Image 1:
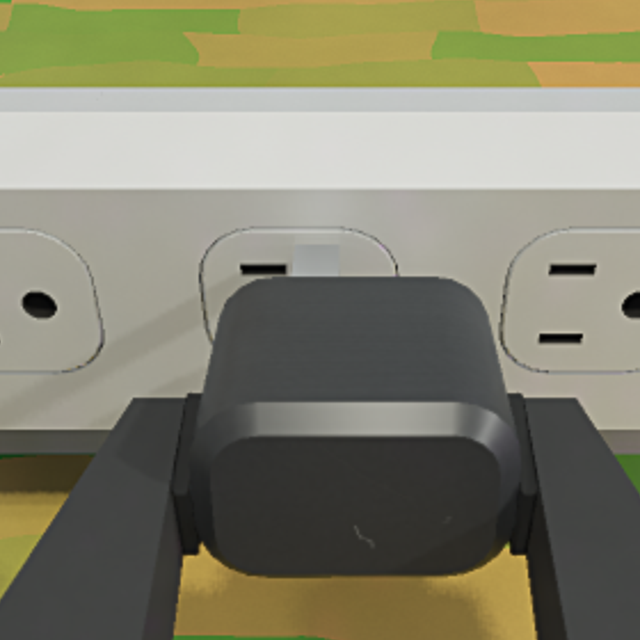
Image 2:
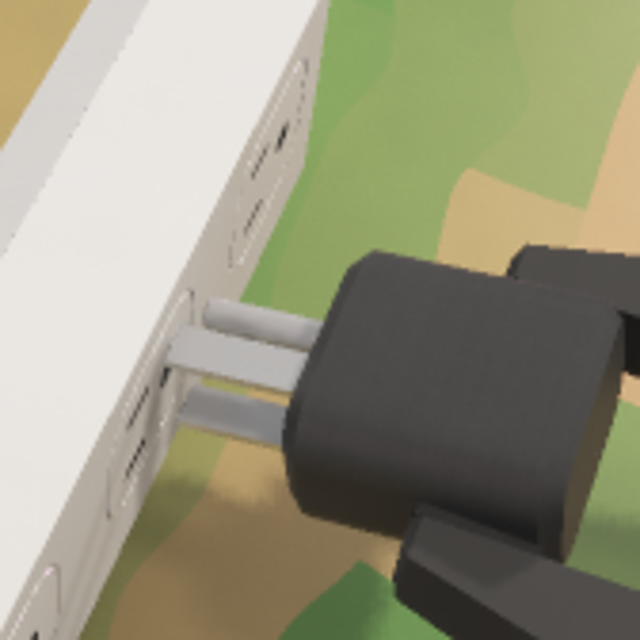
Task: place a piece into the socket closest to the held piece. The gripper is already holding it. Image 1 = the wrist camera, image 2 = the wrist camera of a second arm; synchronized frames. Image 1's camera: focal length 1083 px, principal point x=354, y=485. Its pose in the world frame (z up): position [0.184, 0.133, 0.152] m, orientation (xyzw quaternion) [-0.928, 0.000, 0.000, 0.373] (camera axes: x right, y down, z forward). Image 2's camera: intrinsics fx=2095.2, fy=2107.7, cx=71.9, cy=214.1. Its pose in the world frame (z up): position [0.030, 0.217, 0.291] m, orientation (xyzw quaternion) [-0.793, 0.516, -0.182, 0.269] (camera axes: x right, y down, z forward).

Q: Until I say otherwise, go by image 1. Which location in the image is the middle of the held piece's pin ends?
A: x=353, y=289

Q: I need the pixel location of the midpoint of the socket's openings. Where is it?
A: x=300, y=305

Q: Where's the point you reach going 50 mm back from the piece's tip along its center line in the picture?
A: x=355, y=484

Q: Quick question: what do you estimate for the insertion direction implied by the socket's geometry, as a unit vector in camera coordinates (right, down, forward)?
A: [0.00, -0.72, 0.69]

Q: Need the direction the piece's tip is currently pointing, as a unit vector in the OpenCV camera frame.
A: [-0.01, -0.57, 0.82]

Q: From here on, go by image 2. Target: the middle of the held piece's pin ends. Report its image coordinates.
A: x=191, y=345

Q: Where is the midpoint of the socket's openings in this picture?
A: x=150, y=404

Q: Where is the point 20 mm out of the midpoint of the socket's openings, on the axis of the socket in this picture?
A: x=290, y=457

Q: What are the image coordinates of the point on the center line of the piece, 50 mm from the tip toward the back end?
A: x=560, y=433

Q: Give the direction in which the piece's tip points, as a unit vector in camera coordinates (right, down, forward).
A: [-0.90, -0.19, 0.39]

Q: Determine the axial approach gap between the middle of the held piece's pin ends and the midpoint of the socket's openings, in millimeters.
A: 2 mm

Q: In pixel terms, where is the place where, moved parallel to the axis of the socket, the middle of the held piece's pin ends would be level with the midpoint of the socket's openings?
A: x=174, y=339

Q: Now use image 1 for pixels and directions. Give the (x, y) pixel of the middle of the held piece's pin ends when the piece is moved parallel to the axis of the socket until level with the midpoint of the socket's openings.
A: x=353, y=279

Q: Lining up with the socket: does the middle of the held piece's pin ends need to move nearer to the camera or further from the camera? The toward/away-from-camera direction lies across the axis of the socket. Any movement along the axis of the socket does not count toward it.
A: further

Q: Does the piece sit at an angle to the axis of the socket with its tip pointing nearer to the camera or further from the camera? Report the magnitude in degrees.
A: further, 11 deg

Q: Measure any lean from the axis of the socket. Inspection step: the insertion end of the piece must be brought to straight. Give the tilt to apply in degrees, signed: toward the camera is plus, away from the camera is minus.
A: 11°
